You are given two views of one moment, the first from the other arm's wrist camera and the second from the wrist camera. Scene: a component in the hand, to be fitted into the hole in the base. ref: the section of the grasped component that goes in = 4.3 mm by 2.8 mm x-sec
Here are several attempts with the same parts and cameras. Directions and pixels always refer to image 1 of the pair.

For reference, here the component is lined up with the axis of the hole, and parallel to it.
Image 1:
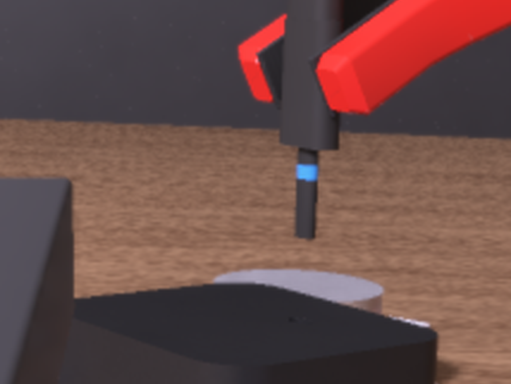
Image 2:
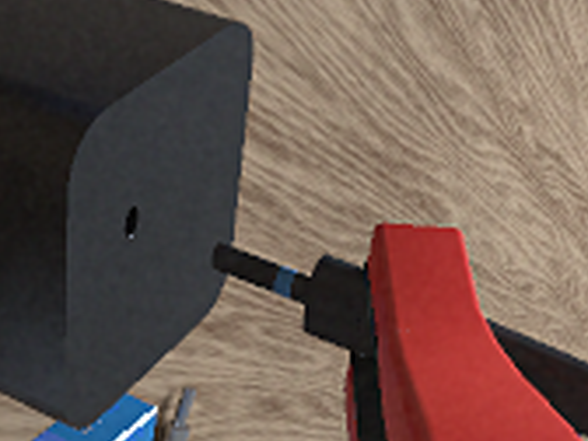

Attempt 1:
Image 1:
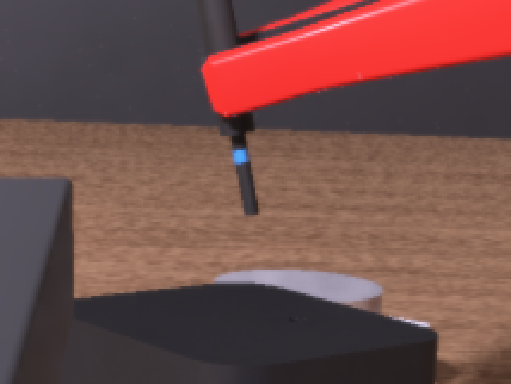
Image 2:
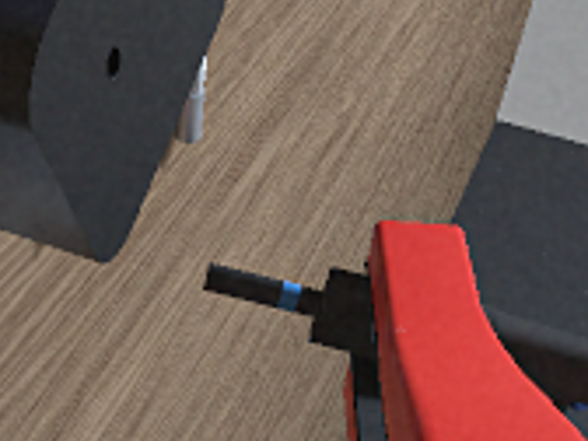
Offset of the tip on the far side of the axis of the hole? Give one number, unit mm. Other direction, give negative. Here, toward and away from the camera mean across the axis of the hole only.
29.2

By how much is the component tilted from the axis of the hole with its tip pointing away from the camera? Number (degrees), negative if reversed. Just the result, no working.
-3.3

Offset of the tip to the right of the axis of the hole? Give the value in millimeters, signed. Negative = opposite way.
-9.4

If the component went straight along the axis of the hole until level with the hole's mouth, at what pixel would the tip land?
(249, 284)

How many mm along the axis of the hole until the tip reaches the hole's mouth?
12.9 mm

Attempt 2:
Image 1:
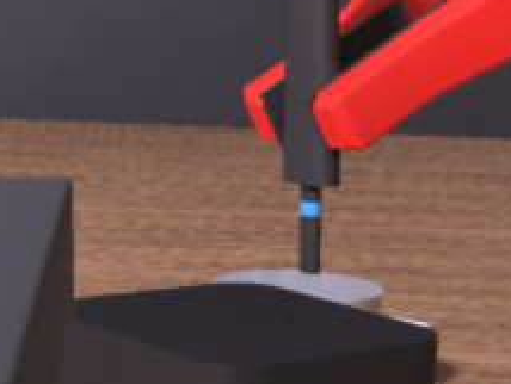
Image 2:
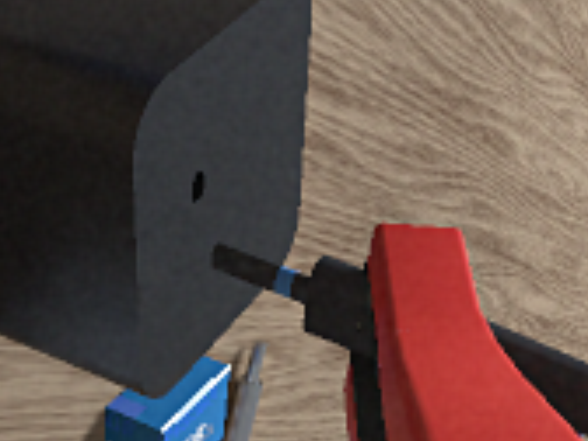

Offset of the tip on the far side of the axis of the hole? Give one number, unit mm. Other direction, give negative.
8.1

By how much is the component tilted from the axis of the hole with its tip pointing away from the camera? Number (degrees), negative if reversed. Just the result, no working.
-1.8

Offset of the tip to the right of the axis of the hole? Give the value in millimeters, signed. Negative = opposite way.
1.1

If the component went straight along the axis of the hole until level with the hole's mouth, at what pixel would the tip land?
(307, 311)

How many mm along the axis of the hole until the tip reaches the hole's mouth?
6.6 mm

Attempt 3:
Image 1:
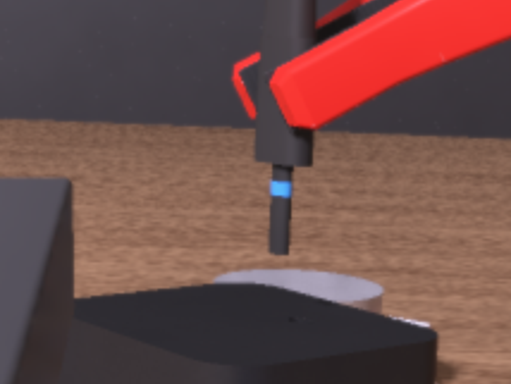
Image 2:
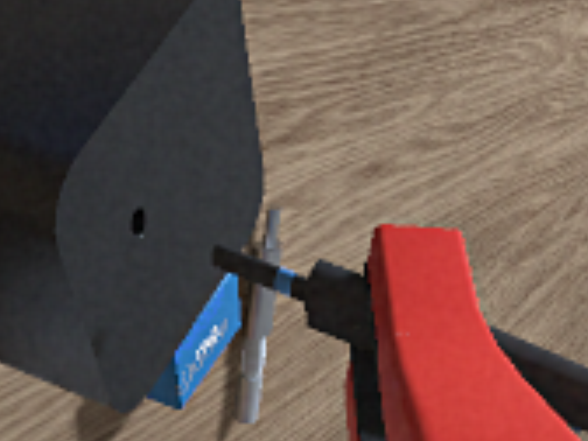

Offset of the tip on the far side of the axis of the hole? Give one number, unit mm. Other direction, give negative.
2.0

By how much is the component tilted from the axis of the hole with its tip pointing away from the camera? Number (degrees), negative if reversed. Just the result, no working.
-2.4

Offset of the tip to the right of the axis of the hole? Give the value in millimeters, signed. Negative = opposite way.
-4.3

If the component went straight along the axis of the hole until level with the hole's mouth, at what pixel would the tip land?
(275, 316)

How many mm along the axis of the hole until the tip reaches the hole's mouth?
10.6 mm

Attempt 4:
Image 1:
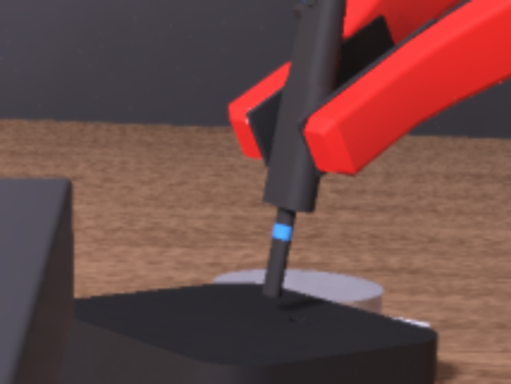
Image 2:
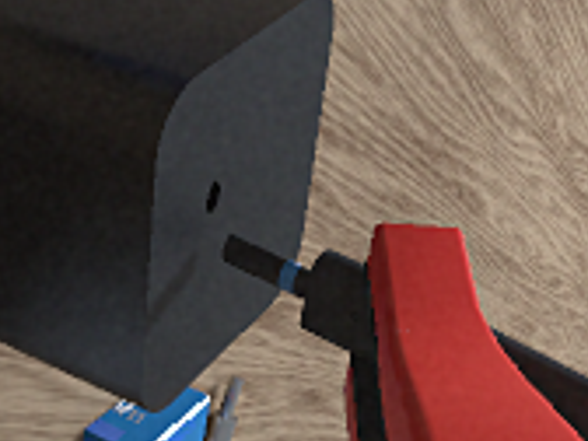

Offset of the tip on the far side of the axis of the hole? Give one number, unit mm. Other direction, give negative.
5.2

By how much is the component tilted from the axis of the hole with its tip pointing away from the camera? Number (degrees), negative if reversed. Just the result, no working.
-4.2

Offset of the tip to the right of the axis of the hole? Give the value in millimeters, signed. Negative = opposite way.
-5.2

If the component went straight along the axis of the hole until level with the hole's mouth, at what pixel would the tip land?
(270, 312)

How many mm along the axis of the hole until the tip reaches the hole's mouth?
2.9 mm

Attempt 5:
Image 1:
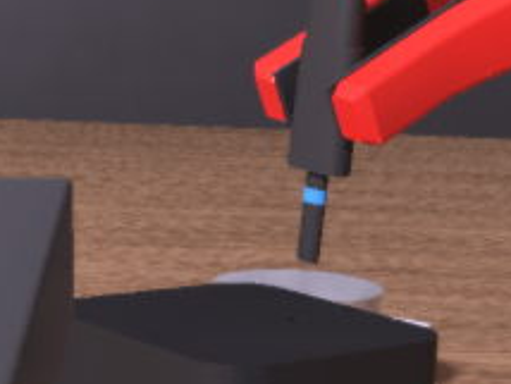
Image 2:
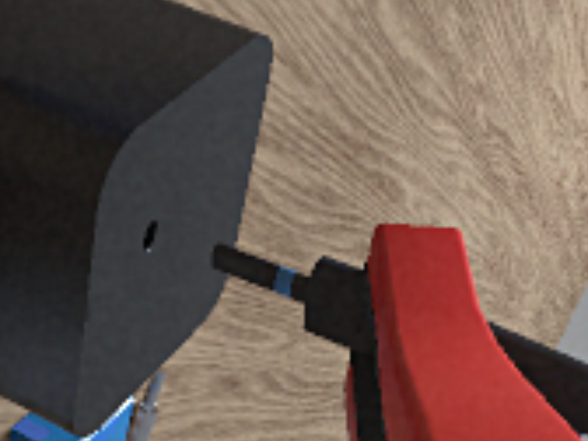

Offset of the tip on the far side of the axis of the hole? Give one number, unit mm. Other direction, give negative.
-1.2

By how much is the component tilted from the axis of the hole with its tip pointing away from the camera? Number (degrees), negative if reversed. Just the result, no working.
2.2

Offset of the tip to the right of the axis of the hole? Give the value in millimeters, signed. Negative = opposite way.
0.6

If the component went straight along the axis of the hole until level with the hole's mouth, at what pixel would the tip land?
(304, 322)

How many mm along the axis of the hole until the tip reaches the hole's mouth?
10.3 mm
